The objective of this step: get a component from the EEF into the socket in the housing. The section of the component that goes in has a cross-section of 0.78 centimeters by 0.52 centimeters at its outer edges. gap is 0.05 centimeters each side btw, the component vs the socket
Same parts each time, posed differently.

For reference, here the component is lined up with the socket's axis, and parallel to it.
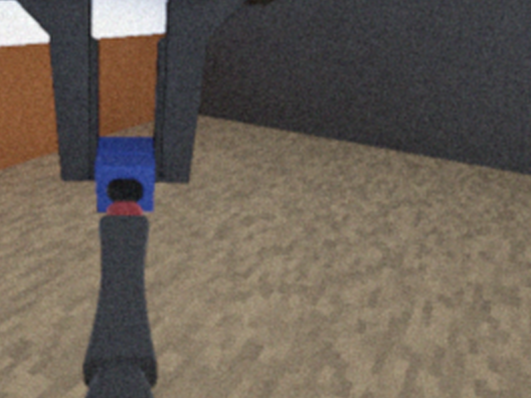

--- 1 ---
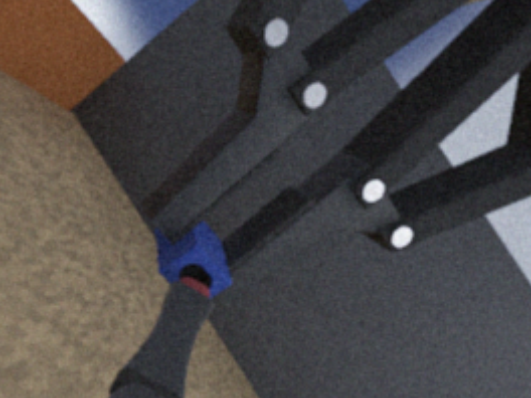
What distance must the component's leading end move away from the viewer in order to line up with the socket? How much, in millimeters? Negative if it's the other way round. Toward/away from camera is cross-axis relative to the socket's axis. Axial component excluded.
-1
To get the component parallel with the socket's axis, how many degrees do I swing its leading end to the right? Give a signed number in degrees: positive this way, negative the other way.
-10
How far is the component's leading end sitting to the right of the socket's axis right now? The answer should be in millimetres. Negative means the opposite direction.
-1
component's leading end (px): x=193, y=291

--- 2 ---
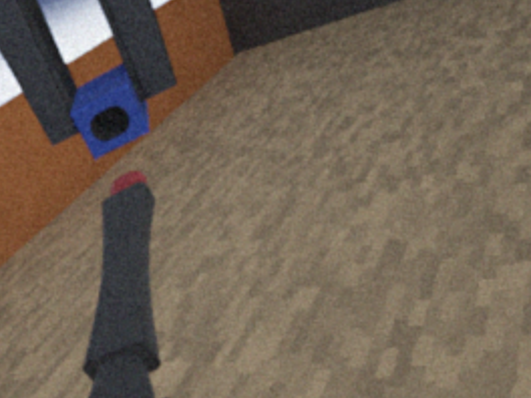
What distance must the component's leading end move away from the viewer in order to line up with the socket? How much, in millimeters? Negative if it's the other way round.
-8
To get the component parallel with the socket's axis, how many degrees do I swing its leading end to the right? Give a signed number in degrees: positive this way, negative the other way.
0
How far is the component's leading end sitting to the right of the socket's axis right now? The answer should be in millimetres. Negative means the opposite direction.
5
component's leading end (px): x=128, y=184

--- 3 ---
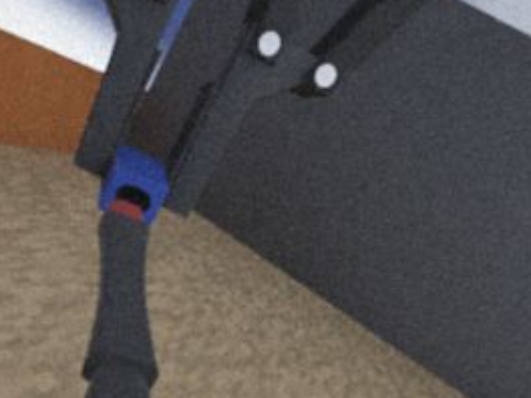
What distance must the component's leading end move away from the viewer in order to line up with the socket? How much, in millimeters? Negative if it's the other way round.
2
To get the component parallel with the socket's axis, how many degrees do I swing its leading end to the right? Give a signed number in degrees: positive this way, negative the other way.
-1
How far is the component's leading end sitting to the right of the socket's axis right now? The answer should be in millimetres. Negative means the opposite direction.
-2
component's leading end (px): x=124, y=212

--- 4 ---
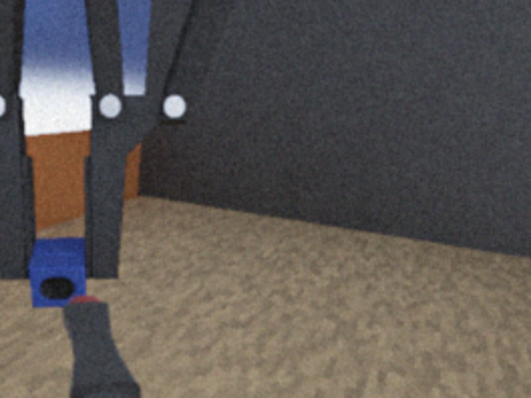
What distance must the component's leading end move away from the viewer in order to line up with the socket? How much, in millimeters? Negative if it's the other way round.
2
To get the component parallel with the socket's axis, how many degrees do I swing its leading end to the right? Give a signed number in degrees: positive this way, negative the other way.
3
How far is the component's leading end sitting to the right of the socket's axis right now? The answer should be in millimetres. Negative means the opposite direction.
7
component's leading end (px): x=84, y=306

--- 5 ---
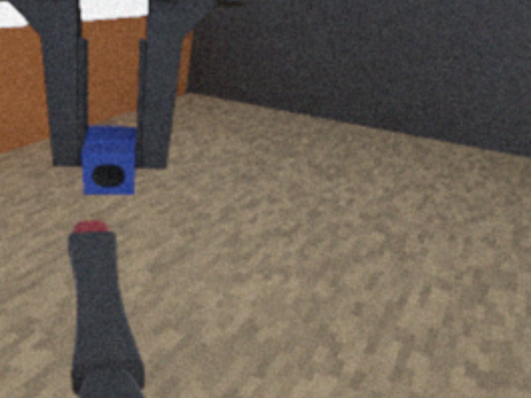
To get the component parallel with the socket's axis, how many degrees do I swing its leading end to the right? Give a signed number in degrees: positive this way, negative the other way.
6
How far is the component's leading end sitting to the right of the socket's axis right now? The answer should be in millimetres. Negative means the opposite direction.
-2
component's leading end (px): x=90, y=230
